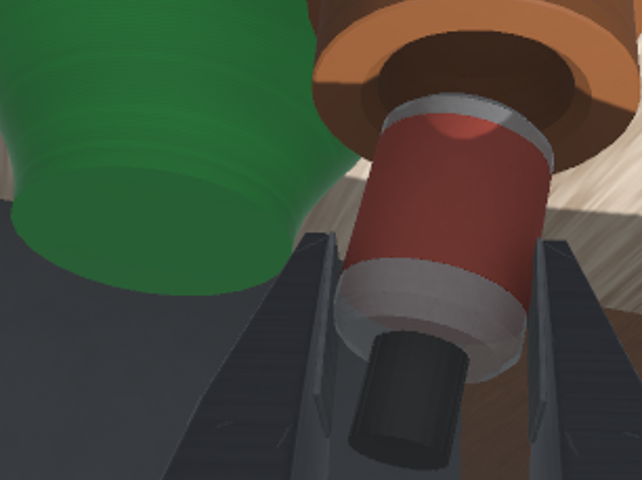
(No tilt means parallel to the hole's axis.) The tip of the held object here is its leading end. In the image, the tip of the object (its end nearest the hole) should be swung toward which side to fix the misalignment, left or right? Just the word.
left

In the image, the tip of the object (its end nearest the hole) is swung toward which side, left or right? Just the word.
right

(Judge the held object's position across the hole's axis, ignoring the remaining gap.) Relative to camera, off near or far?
Far

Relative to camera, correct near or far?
Near

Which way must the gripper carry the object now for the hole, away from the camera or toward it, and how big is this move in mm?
Toward the camera, 5.1 mm.

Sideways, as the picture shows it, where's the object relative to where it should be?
Too far left
